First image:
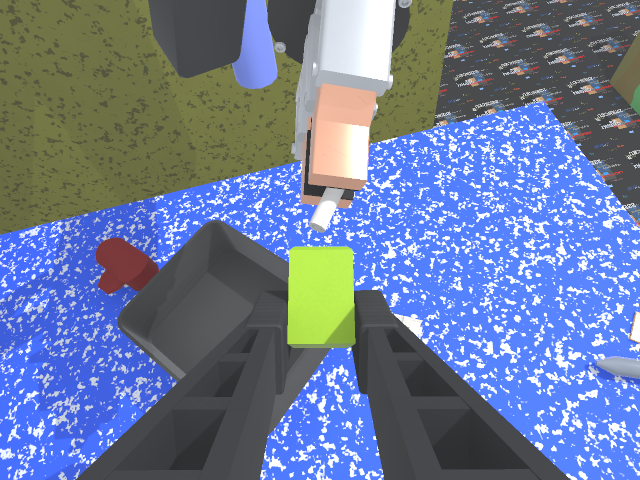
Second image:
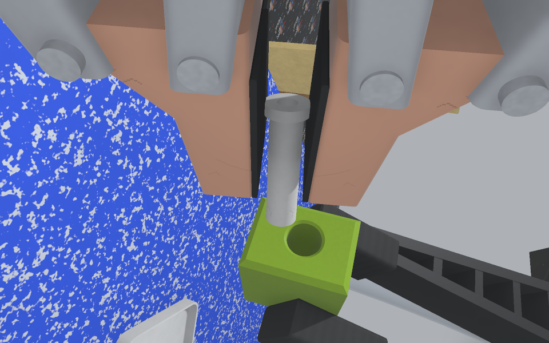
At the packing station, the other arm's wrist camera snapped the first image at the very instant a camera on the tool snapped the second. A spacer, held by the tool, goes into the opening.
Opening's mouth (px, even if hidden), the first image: [322, 255]
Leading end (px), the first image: [316, 227]
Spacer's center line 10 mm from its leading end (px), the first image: [328, 203]
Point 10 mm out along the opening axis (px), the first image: [322, 226]
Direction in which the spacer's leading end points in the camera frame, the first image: [-0.40, 0.85, -0.35]
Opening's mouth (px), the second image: [304, 238]
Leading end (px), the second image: [280, 217]
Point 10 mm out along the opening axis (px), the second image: [307, 218]
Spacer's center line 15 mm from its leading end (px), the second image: [284, 152]
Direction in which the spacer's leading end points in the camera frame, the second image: [-0.04, 0.85, 0.52]
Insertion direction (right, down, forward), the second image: [-0.01, 0.56, 0.83]
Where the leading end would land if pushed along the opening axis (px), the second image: [279, 240]
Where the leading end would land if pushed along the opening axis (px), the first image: [316, 260]

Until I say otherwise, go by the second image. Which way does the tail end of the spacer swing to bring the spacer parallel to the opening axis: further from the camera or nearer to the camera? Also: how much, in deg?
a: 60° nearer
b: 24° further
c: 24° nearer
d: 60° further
c

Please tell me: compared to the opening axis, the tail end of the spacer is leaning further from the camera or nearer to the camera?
Further

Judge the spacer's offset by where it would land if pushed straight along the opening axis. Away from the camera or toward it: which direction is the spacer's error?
Toward the camera.

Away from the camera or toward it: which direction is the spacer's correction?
Away from the camera.

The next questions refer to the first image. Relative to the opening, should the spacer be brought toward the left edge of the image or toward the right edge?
It should be brought toward the right edge.

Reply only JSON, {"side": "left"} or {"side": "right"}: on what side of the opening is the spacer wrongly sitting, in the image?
{"side": "left"}

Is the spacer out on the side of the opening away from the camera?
Yes

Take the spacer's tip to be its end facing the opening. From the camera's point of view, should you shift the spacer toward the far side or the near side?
The near side
